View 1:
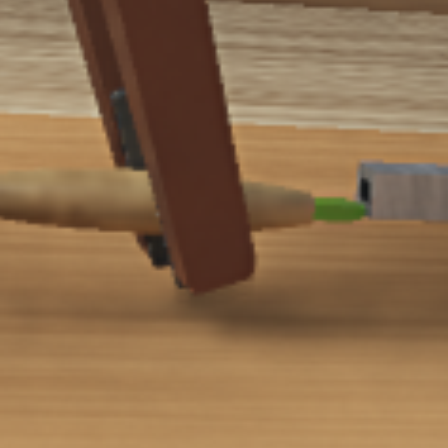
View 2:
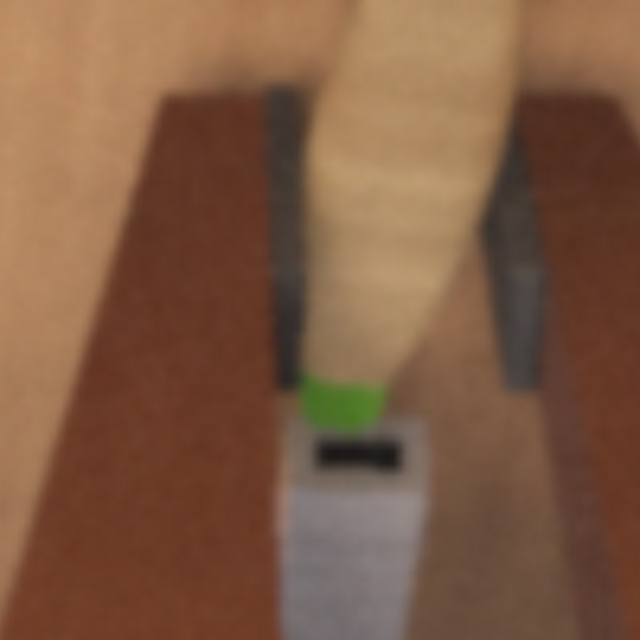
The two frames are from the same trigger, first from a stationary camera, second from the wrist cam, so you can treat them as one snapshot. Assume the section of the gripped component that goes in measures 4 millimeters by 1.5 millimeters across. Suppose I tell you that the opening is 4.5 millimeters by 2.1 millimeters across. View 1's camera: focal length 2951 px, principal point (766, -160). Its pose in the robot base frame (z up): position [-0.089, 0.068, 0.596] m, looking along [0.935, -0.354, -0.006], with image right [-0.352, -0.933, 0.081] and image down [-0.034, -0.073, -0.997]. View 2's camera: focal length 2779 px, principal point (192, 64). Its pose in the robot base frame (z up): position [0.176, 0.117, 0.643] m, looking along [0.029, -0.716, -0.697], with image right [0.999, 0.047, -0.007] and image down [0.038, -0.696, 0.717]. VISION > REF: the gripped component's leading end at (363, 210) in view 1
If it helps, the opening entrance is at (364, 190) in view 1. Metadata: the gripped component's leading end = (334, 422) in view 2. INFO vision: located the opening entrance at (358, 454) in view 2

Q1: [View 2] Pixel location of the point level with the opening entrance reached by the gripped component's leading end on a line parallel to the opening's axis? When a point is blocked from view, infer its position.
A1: (333, 425)
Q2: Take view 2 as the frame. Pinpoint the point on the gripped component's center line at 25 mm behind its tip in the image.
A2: (418, 92)
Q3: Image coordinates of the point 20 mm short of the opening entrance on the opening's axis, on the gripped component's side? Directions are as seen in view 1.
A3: (156, 183)
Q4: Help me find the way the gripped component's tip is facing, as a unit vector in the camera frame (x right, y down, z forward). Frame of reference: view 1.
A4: [0.95, 0.08, 0.29]
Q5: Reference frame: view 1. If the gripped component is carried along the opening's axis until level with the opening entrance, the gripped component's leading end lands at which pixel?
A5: (366, 210)
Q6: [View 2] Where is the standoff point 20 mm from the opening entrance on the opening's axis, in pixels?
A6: (396, 196)
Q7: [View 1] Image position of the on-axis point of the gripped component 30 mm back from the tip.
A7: (43, 197)
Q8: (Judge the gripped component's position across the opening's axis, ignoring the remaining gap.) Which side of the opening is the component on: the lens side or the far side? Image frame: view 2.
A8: the far side
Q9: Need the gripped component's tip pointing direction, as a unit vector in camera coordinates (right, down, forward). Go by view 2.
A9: [-0.12, 0.69, 0.71]
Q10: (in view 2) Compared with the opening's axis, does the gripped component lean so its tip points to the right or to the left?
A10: Left
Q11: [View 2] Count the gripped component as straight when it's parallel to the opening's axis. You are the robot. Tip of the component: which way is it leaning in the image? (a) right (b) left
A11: b
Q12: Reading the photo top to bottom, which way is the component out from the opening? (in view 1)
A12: Toward the bottom
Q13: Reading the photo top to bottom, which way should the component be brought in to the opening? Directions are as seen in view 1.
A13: Toward the top
